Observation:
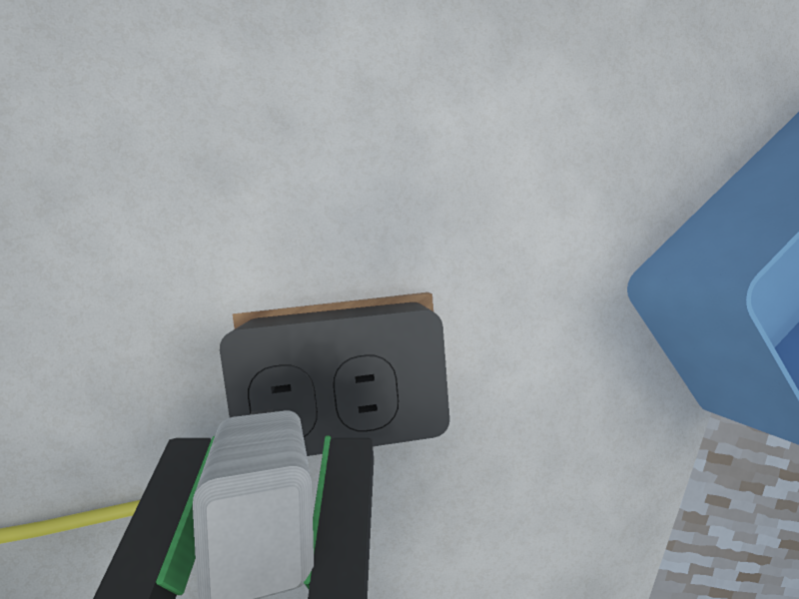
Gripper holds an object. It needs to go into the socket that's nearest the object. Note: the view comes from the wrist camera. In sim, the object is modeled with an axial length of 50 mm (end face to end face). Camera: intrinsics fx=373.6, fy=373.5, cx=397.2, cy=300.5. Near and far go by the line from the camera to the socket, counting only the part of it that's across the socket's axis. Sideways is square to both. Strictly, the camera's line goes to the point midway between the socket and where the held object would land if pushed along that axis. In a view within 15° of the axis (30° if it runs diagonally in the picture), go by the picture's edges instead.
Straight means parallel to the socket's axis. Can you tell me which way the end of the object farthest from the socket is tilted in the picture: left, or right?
Right
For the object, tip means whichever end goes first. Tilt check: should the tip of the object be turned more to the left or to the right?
right
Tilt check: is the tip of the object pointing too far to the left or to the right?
left
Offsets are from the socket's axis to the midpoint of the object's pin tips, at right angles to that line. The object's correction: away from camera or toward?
Away from the camera.
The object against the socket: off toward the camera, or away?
toward the camera
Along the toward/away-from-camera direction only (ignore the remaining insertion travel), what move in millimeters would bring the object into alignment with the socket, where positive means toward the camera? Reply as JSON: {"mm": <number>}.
{"mm": -3}
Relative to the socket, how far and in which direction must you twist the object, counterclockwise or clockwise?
Twist it 5° counterclockwise.
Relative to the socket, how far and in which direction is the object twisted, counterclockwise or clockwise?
It's twisted 5° clockwise.
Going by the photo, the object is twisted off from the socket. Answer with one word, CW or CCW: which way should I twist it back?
CCW
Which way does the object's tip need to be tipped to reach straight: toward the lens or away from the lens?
Toward the lens, by 7°.
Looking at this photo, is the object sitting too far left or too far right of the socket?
It's sitting too far left.
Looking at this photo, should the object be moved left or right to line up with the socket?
It should be moved right.
